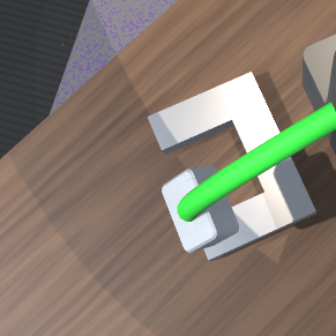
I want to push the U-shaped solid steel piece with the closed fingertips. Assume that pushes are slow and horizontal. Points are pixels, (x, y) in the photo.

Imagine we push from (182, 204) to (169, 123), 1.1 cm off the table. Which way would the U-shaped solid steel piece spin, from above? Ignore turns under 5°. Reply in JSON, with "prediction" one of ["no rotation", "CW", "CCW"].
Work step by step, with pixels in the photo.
In the photo, it goes mostly up.
The center of mass is at (240, 161).
The push's line passes left of the center of mass.
Pushing up, left of the center of mass, turns it clockwise.
Answer: {"prediction": "CW"}
